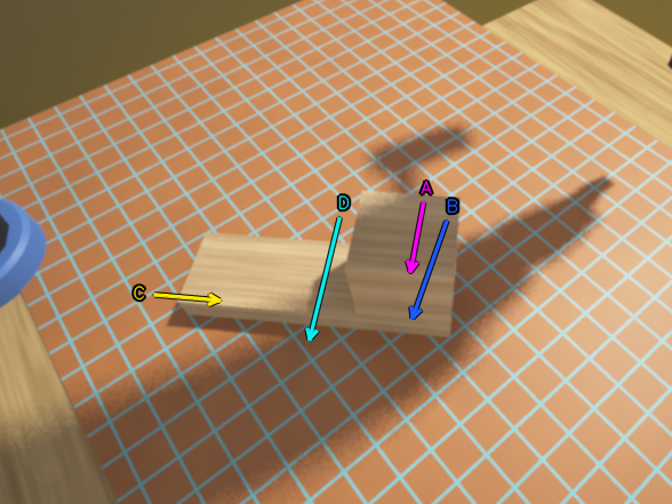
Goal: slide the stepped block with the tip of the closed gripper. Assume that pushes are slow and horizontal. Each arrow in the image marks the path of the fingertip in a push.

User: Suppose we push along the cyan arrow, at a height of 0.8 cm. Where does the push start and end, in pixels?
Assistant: From (339, 218) to (309, 339)

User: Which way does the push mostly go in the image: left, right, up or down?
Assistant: down

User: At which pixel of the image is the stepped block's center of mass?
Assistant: (364, 271)

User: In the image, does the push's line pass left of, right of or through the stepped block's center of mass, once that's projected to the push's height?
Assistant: Left of it

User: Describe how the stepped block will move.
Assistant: It slides, and turns counterclockwise by about 50° (seen from above).
